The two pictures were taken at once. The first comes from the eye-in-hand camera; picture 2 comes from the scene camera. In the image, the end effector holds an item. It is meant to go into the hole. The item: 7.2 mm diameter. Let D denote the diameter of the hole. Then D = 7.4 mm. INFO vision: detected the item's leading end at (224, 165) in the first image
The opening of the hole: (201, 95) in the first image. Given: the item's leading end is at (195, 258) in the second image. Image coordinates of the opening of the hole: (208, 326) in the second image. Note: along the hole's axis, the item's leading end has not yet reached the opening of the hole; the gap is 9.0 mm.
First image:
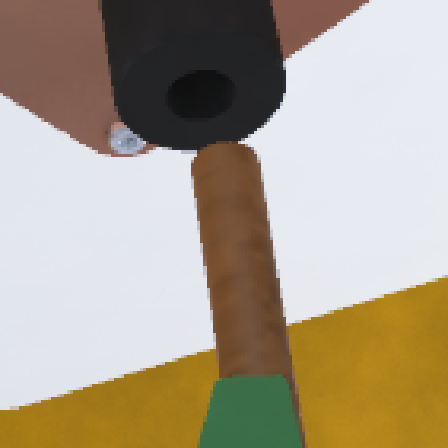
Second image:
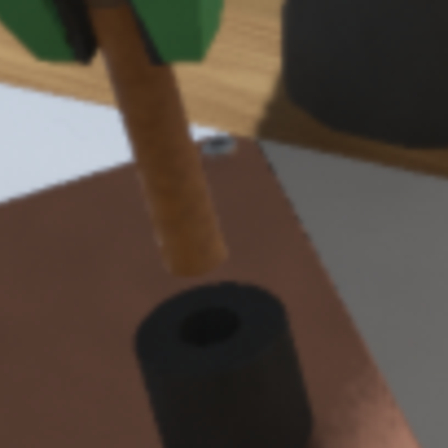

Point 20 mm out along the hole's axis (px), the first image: (229, 258)
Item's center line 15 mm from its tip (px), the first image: (244, 291)
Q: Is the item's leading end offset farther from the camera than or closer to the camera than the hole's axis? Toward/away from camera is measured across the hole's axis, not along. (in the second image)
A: Farther
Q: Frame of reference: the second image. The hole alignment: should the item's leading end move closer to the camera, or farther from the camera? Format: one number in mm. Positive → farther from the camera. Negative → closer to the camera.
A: -1.0
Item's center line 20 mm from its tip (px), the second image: (153, 116)
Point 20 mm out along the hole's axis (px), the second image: (170, 185)
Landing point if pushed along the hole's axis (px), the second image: (212, 320)
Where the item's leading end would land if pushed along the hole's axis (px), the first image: (212, 94)
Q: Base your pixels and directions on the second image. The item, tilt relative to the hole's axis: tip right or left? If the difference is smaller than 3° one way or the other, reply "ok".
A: ok
